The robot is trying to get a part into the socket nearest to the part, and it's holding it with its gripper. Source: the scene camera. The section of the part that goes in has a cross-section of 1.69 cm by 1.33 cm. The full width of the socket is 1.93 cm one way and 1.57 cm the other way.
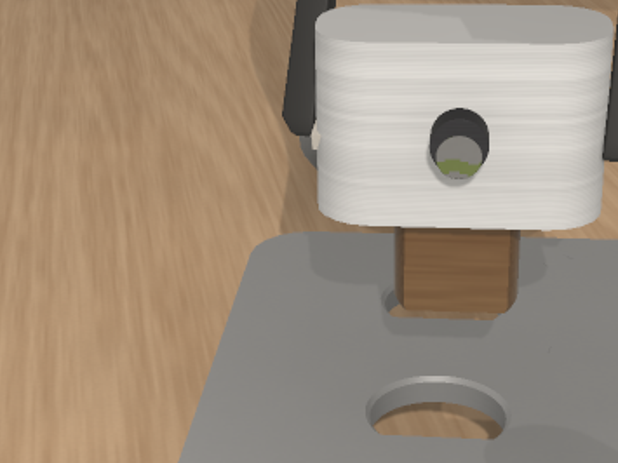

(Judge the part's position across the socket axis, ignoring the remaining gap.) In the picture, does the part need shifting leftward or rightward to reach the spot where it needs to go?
It needs shifting leftward.
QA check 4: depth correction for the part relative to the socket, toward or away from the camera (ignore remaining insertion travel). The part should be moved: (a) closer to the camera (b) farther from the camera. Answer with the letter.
a
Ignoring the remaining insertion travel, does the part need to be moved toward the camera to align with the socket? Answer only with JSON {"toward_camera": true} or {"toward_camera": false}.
{"toward_camera": true}
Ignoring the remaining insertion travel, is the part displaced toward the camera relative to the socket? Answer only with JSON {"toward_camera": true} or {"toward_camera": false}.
{"toward_camera": false}
